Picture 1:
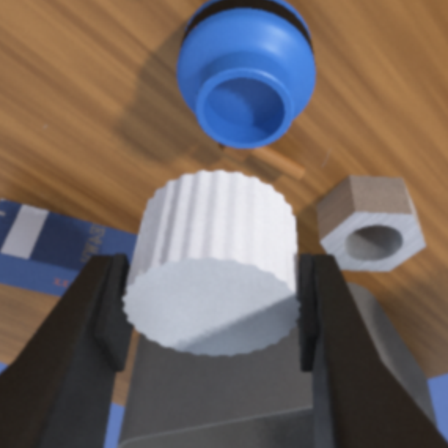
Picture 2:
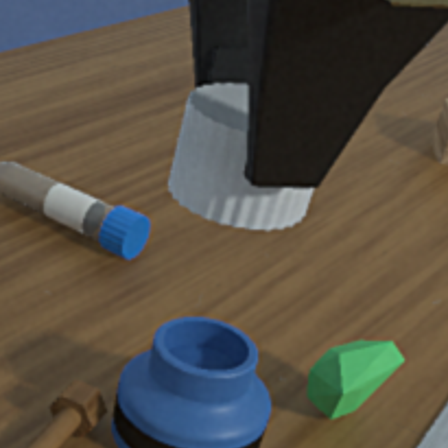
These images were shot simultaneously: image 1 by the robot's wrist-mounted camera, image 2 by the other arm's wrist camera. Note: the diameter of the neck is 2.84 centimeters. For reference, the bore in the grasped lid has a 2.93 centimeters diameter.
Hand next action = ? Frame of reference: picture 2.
Swing the grasped lid's rear end 2° left, pivoting on its leading end. Shift the grasped lid 1.6 mm right and 3.6 mm toward the camera. Then push it straight on.
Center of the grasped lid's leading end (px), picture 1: (220, 226)
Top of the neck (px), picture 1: (244, 112)
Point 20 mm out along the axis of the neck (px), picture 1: (241, 160)
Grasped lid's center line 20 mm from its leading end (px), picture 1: (213, 304)
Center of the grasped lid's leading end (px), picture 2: (236, 196)
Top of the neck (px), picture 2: (206, 344)
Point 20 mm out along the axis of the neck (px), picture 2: (221, 281)
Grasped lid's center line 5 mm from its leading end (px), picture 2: (241, 177)
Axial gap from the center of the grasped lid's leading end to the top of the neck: 41.8 mm
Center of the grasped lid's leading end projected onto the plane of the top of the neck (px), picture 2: (202, 336)
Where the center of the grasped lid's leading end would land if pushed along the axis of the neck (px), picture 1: (230, 112)
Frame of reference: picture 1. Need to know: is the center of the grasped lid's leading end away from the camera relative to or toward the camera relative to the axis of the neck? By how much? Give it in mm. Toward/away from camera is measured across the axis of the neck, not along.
Away, 0.5 mm
